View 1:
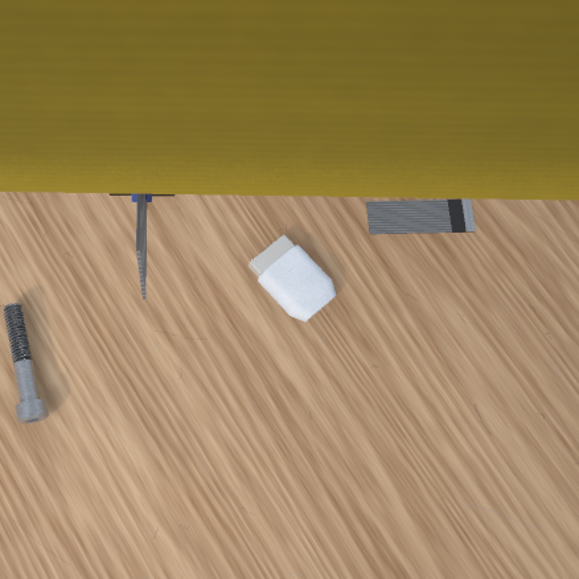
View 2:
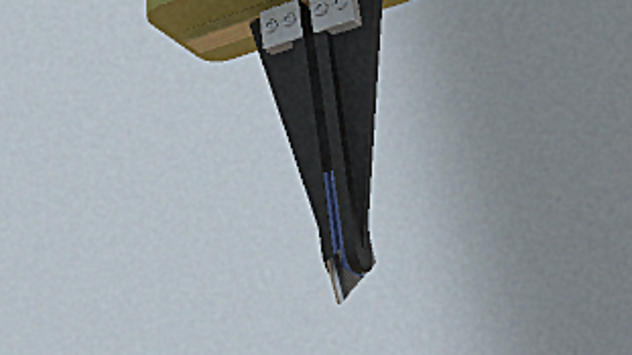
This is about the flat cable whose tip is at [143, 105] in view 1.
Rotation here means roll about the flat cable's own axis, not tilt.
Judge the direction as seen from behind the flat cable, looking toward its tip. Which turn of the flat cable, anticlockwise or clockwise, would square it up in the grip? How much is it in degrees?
5.2 degrees clockwise

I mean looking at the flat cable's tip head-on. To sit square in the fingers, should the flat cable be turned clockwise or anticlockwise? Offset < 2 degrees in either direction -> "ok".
Anticlockwise

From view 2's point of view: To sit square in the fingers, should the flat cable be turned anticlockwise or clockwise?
Anticlockwise
